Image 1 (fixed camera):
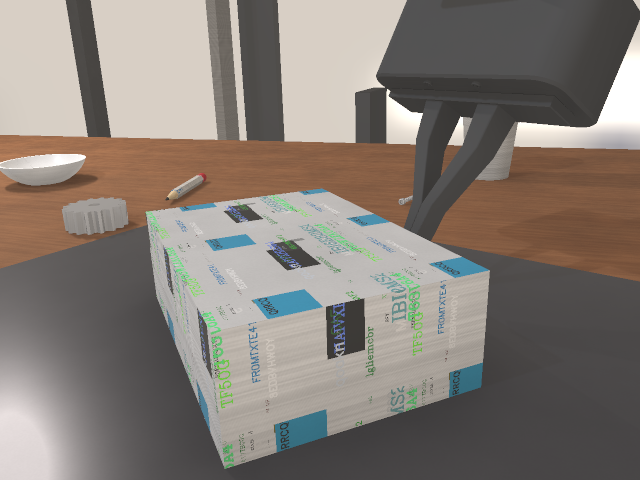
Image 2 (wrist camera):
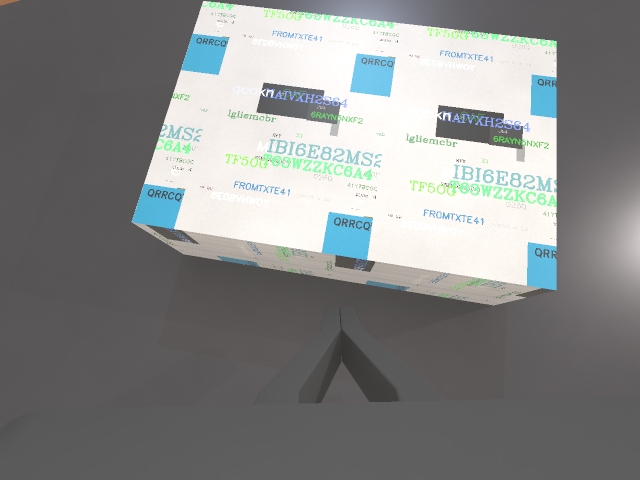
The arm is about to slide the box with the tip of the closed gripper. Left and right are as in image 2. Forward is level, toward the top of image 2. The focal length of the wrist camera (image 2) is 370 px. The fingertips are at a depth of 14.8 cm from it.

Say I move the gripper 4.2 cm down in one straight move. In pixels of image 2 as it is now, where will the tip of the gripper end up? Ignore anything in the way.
(337, 326)

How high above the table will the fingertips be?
-0.3 cm

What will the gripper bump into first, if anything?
The table
